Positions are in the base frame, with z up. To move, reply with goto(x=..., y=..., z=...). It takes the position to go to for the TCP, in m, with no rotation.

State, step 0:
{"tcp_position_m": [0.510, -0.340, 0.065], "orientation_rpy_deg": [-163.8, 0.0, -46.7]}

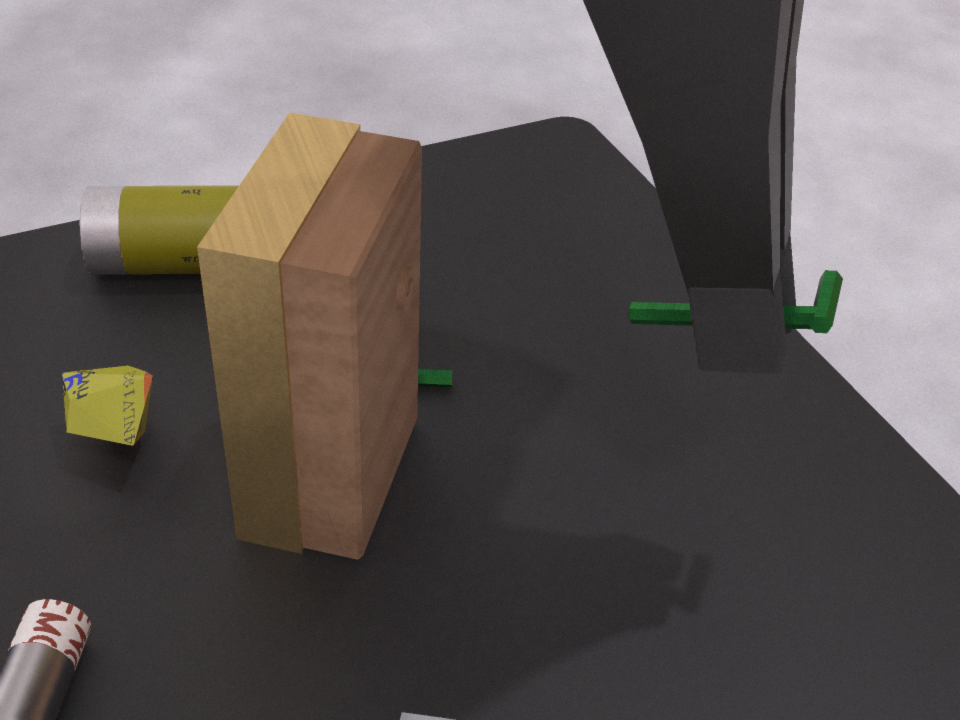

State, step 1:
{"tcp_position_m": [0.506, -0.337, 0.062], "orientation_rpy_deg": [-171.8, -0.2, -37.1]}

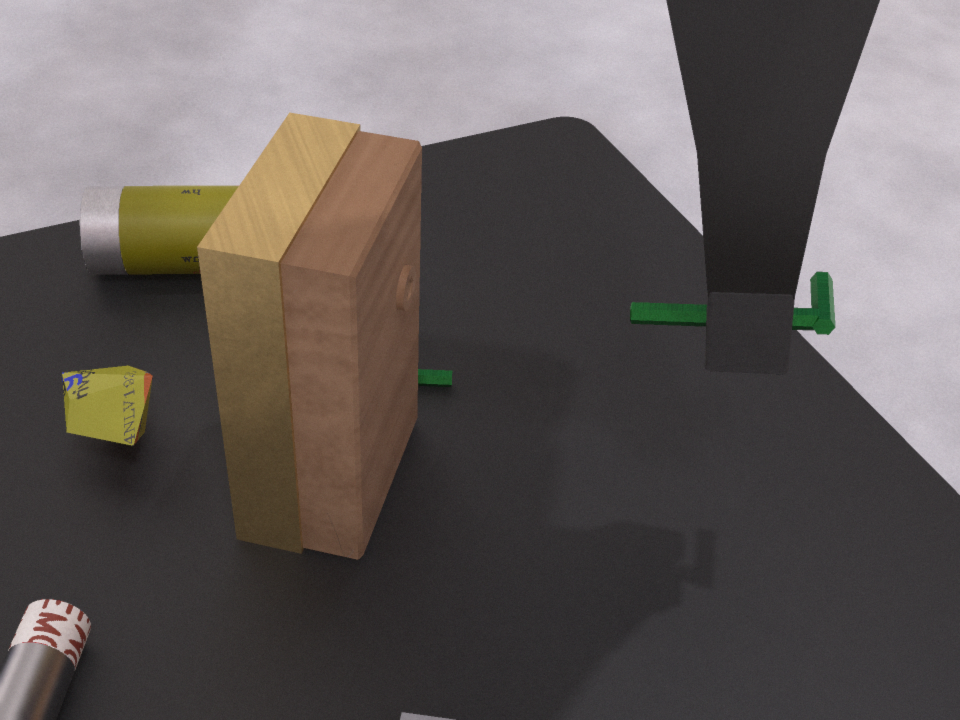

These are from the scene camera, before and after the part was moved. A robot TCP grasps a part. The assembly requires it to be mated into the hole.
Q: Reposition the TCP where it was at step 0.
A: goto(x=0.510, y=-0.340, z=0.065)

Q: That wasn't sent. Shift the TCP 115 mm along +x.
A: goto(x=0.621, y=-0.337, z=0.062)
